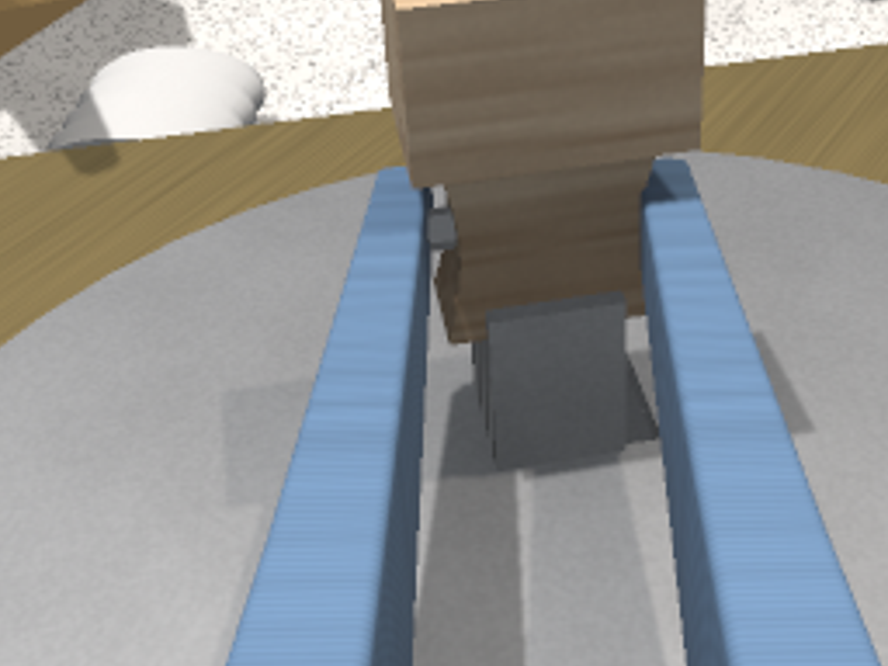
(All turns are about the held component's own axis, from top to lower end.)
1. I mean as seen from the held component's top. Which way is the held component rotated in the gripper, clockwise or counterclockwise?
counterclockwise

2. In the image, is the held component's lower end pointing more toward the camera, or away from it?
away

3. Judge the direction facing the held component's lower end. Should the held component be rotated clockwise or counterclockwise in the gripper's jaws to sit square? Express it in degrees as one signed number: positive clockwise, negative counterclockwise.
-11

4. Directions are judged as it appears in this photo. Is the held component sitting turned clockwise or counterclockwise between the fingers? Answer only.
counterclockwise

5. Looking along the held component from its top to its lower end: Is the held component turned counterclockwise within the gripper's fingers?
yes
